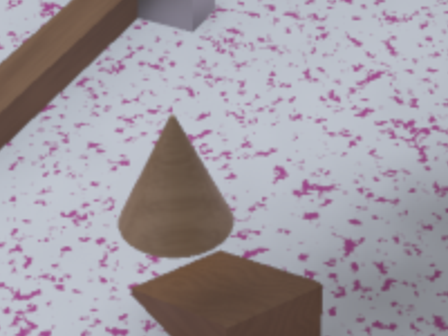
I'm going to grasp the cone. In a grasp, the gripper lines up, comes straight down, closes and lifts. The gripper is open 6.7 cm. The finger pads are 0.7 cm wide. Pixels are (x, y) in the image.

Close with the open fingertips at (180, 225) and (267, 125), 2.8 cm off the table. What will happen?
The fingers miss it, and close on air.
